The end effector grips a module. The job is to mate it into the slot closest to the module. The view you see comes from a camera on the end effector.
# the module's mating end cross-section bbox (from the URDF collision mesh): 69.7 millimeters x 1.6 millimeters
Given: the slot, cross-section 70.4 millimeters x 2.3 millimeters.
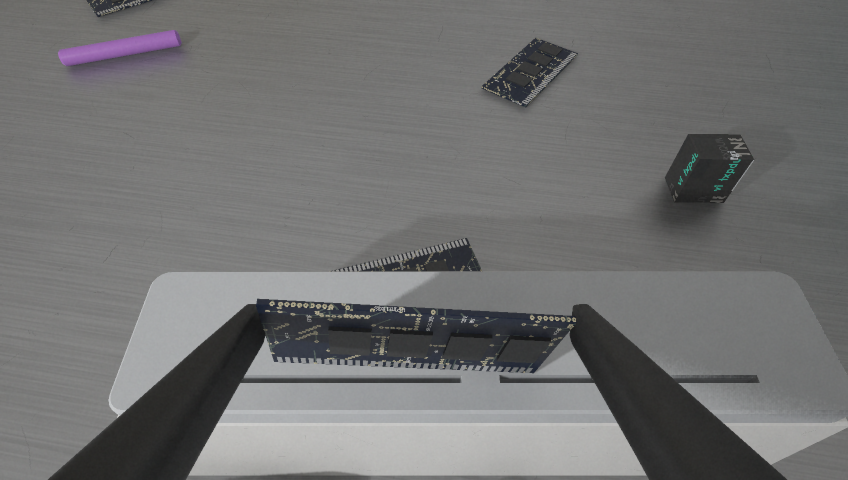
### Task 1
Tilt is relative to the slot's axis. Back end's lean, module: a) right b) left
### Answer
a
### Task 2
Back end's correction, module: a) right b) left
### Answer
b
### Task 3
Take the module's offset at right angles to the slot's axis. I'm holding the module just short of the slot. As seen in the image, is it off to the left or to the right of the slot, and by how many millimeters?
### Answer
To the right, 20.3 mm
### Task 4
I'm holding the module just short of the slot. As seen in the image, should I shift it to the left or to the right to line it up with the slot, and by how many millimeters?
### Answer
To the left, 20.3 mm
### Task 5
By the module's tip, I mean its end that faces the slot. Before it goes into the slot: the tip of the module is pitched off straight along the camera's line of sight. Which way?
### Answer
Away from the lens
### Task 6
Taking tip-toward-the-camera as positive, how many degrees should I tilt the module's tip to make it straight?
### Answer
4 degrees
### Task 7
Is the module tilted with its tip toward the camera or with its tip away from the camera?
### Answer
It's tilted 4° with its tip away from the camera.
